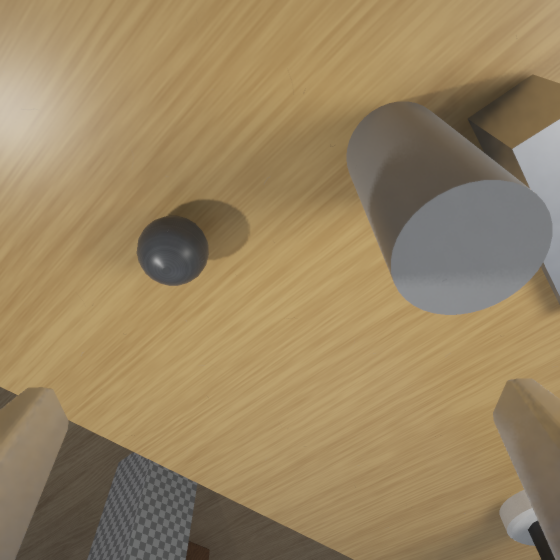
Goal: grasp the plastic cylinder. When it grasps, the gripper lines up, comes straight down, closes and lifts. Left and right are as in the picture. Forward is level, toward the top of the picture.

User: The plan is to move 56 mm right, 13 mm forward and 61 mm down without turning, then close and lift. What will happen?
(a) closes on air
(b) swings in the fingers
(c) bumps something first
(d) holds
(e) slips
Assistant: d

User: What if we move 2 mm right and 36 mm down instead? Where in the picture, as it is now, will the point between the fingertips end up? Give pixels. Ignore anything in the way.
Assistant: (285, 307)

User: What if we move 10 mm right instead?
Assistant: (321, 401)
